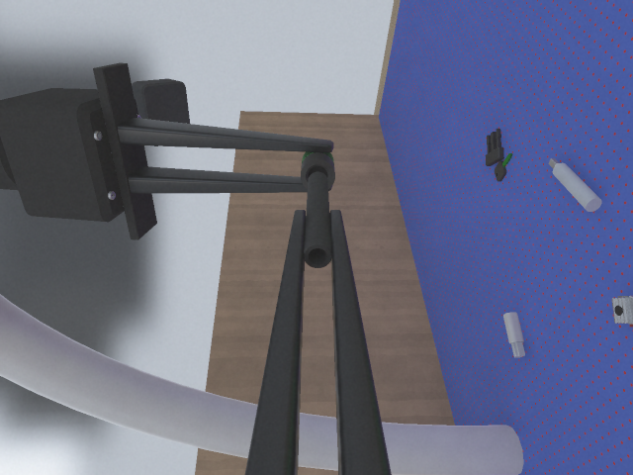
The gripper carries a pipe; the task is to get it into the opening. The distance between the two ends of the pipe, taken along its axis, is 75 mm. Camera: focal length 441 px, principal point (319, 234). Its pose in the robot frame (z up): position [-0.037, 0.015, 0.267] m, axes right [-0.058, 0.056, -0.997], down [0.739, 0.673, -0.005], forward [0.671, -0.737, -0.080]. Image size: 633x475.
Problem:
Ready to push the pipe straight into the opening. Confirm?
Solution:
Yes. It's lined up and straight, so push it straight in.

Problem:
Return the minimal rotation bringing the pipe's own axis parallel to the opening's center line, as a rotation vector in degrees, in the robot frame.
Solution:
[0, 0, 0]

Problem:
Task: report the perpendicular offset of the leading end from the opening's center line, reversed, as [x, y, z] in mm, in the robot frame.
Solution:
[0.0, 0.0, 0.0]

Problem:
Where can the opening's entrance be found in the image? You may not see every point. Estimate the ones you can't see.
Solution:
(317, 176)

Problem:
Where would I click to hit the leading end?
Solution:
(317, 181)

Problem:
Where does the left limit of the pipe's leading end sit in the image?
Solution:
(307, 181)

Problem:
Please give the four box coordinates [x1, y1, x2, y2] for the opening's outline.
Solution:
[307, 166, 327, 185]

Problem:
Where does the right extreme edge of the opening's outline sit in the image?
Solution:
(327, 176)

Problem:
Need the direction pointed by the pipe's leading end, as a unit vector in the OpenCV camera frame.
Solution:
[0.00, -0.46, 0.89]

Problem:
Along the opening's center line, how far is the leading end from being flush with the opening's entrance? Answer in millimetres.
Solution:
7.3 mm

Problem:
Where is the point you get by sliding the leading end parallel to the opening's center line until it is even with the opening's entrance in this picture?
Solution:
(317, 176)

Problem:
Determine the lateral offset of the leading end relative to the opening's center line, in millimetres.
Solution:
0.0
